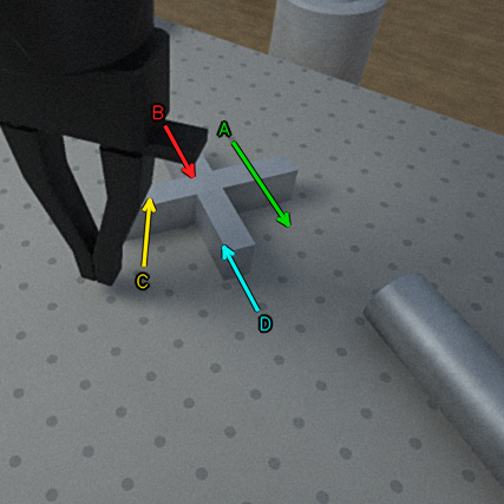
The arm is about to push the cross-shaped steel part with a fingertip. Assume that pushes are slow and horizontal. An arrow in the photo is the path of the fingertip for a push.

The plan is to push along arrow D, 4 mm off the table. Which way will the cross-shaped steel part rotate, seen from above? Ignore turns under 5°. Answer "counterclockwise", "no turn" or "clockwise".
no turn
